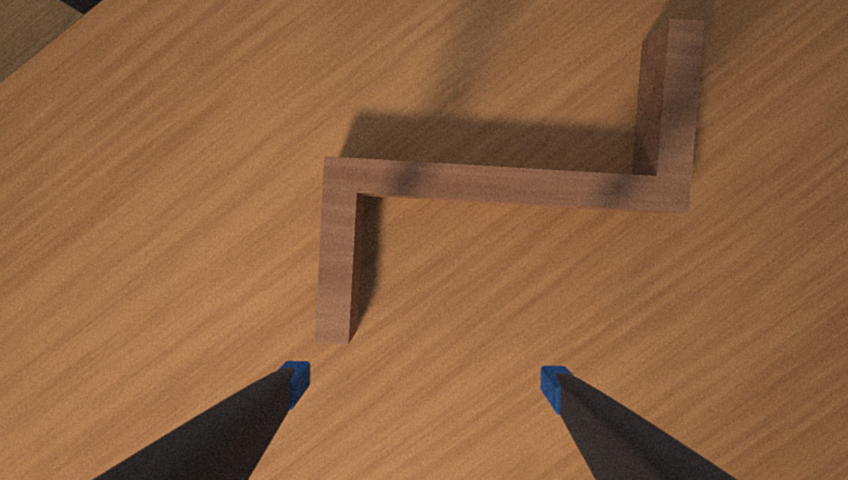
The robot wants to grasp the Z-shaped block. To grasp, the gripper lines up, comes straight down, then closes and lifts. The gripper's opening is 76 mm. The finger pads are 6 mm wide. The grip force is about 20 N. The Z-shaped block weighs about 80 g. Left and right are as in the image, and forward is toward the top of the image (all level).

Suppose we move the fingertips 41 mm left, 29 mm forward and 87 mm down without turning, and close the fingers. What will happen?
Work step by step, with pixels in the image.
Open fingertips: (273, 264) and (421, 266)
Their height above the table: 4 mm
Way in: clear.
The fingers overlap it by 24 mm from their tips.
Width at the pads: 15 mm
Once gripped, the pads press on it head-on.
Weight: about 80 g
Center of mass: (501, 186), 89 mm horizontally from the middle of where it's gripped
The pads can hold that.
Answer: It's held firmly, and lifts cleanly.
